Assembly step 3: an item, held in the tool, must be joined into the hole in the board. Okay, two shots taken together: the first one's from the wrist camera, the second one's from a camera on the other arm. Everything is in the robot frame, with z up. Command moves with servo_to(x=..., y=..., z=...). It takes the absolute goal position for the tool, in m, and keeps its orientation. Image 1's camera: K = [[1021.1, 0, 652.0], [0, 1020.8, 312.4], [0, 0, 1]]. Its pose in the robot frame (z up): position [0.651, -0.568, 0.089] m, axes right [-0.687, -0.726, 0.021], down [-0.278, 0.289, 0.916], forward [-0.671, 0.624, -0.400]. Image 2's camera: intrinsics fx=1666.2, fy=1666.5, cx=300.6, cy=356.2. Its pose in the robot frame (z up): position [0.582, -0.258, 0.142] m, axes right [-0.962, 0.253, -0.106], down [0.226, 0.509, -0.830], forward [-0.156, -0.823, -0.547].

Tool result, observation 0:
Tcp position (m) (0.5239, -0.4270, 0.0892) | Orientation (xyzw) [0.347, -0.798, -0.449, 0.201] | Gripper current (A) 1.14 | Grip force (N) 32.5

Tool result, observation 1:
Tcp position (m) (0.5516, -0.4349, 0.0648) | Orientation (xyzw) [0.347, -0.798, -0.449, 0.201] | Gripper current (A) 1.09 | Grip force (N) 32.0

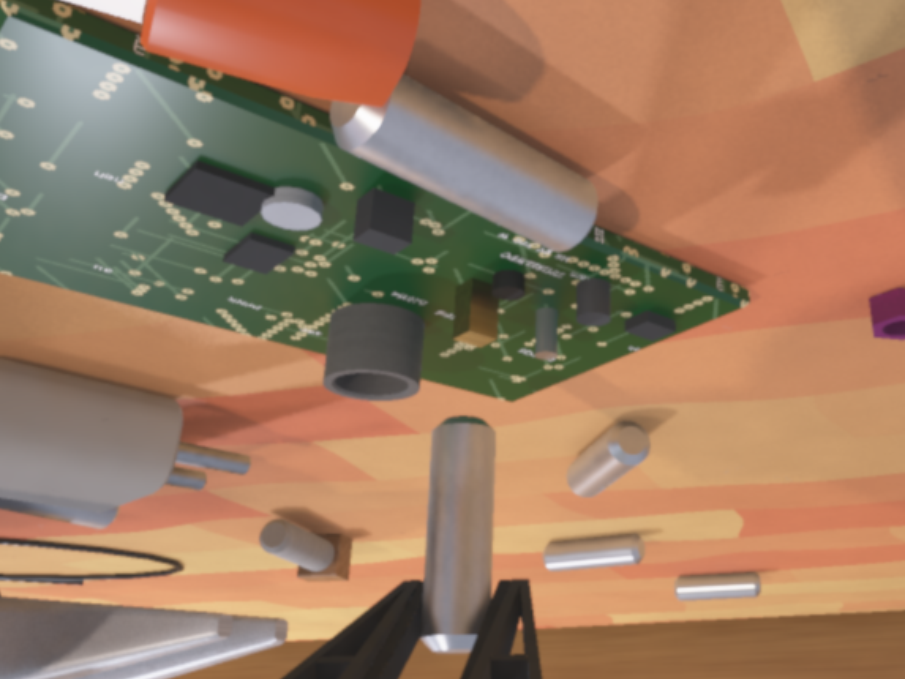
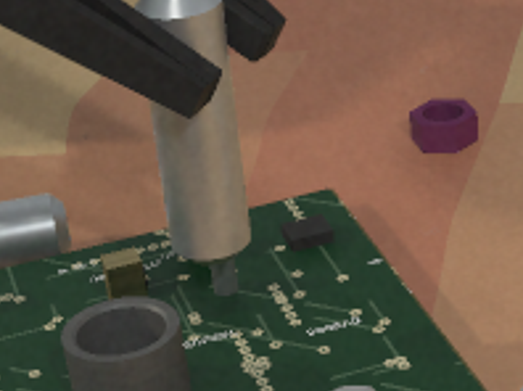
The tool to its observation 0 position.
servo_to(x=0.5239, y=-0.4270, z=0.0892)

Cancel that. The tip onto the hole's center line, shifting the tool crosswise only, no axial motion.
servo_to(x=0.5652, y=-0.4289, z=0.0648)
